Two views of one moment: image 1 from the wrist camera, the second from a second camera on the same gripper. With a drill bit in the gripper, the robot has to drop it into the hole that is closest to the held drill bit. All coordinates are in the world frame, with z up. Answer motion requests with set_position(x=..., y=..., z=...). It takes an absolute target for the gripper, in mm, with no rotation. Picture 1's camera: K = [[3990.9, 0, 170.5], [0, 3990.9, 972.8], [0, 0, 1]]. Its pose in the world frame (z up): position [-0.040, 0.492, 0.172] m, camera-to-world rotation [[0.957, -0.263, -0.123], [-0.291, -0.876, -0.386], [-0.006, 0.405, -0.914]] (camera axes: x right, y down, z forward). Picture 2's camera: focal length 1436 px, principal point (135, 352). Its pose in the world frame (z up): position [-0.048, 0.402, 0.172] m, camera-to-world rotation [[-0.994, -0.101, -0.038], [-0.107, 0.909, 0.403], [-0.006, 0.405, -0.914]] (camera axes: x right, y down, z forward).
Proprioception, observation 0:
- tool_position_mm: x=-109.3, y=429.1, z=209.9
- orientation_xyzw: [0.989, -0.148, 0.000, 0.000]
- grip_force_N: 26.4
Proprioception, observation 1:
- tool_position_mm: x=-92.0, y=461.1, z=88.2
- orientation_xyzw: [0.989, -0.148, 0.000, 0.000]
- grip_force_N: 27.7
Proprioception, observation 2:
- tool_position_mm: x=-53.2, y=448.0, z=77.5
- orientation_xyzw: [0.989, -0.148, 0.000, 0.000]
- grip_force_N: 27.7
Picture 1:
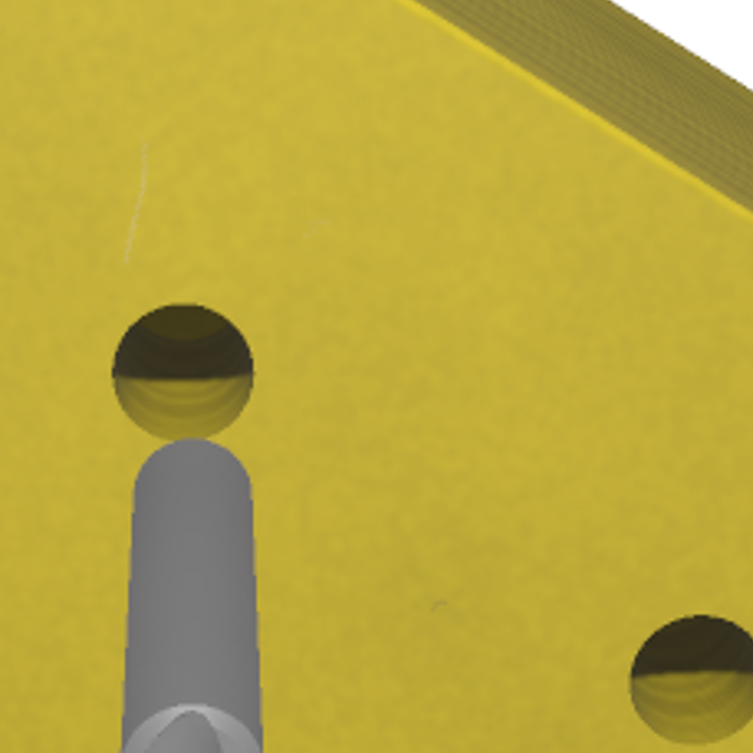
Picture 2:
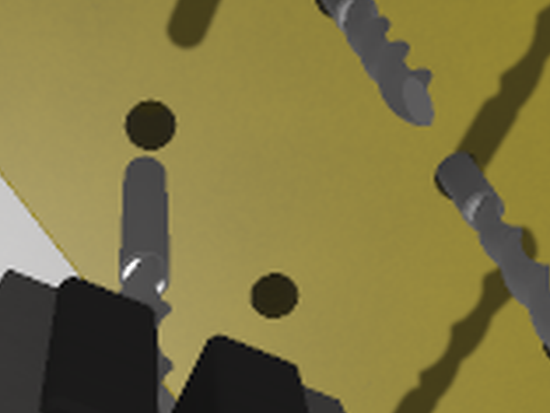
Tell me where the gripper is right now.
x=-53.2, y=448.0, z=77.5
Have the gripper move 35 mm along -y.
set_position(x=-53.2, y=413.0, z=77.5)
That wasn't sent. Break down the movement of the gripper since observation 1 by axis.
x=38.8, y=-13.1, z=-10.7
